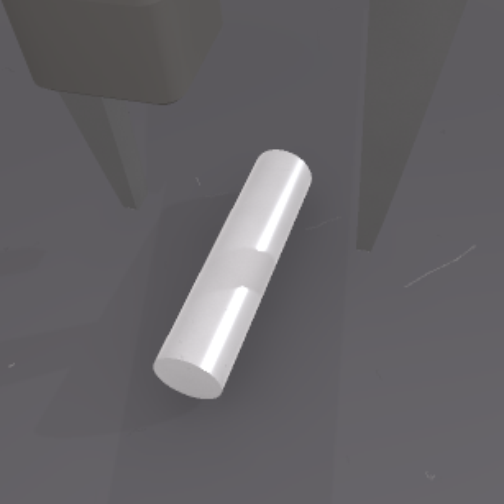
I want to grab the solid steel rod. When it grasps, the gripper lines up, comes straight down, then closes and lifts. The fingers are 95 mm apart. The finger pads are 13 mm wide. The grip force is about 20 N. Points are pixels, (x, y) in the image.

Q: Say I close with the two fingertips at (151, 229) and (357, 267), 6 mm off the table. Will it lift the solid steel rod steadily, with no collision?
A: Yes
